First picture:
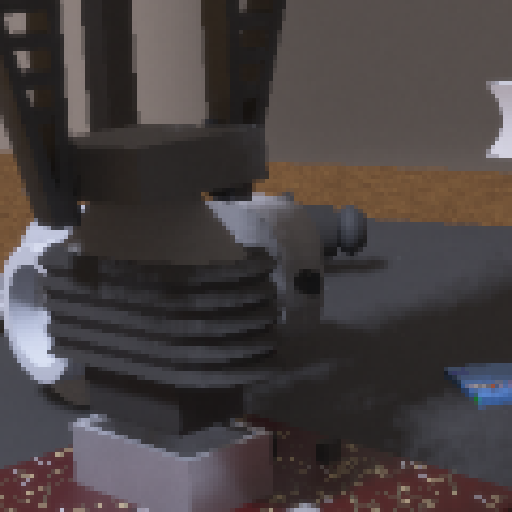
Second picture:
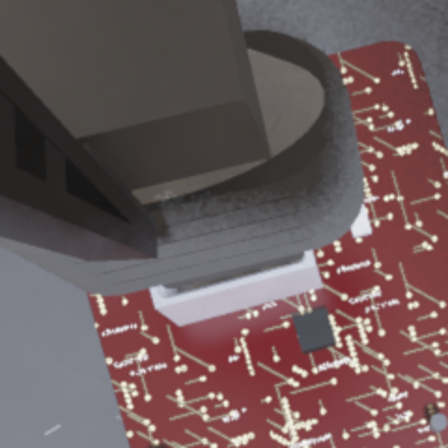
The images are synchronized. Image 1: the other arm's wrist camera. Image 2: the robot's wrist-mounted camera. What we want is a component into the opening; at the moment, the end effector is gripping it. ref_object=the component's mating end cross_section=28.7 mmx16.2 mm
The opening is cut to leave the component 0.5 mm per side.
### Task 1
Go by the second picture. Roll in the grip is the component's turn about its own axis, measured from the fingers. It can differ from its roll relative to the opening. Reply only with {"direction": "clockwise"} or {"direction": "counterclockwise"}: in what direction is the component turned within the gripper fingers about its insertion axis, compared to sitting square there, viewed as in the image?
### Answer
{"direction": "counterclockwise"}

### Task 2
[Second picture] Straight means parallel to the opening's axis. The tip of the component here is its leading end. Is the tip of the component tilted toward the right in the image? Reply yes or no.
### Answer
yes

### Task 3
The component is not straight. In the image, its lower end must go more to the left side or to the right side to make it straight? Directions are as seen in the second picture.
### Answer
left

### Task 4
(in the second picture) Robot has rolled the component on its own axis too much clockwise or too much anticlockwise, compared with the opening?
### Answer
clockwise

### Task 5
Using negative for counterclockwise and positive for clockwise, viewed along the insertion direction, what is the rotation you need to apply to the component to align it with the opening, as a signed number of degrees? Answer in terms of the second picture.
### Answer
-3°

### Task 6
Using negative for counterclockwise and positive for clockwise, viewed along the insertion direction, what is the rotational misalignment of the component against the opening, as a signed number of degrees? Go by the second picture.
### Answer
+3°

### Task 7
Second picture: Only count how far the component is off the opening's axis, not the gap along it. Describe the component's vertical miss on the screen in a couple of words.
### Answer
Too far down

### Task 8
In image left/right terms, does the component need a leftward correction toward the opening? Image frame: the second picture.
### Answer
Yes
